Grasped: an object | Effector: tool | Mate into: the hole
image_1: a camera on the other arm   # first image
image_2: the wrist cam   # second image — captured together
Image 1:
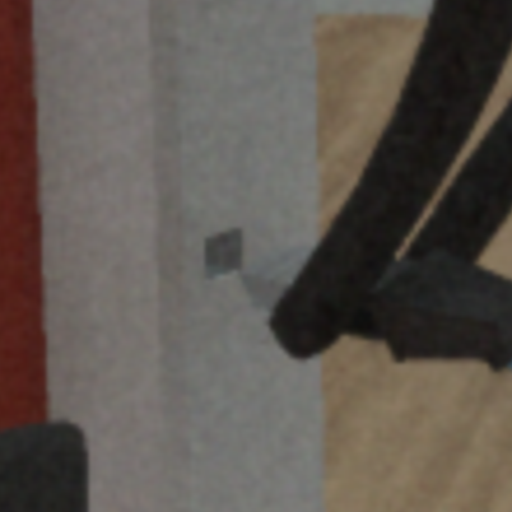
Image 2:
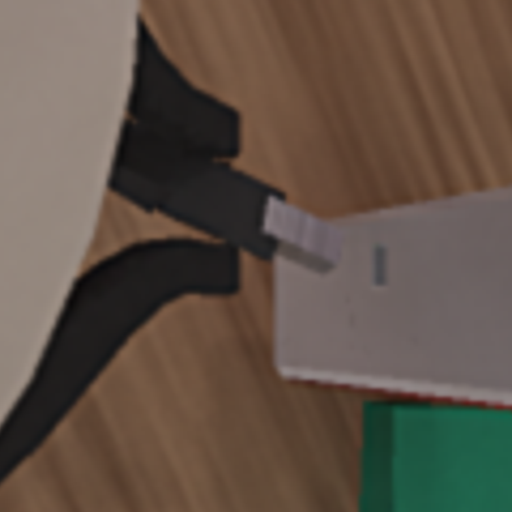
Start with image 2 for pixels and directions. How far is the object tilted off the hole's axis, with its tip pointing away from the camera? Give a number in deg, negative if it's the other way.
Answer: 4
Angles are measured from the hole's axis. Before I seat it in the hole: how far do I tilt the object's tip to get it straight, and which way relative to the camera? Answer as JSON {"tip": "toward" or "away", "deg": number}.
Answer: {"tip": "toward", "deg": 4}
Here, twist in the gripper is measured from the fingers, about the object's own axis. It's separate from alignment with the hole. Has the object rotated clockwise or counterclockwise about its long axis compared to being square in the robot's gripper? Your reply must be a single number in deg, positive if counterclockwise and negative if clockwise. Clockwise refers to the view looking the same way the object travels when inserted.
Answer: 22
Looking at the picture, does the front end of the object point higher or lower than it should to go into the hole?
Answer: lower
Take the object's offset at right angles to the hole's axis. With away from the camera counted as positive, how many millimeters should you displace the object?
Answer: -1 mm
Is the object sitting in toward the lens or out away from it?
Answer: out
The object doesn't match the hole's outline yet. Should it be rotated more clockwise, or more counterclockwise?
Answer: It should be rotated more clockwise.
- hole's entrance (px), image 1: (224, 254)
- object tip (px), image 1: (266, 275)
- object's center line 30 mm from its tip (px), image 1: (439, 309)
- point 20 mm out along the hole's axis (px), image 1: (388, 277)
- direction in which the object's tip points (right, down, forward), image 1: [-0.61, -0.08, 0.79]
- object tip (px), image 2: (334, 253)
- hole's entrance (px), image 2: (378, 265)
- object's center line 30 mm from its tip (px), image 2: (142, 164)
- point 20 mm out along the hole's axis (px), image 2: (245, 262)
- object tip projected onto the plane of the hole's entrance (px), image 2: (375, 254)
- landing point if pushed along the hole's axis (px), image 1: (215, 268)
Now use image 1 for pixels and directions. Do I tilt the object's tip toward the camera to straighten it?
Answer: Yes.
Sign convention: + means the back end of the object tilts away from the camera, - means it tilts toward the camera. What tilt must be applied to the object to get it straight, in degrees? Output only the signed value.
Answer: +22
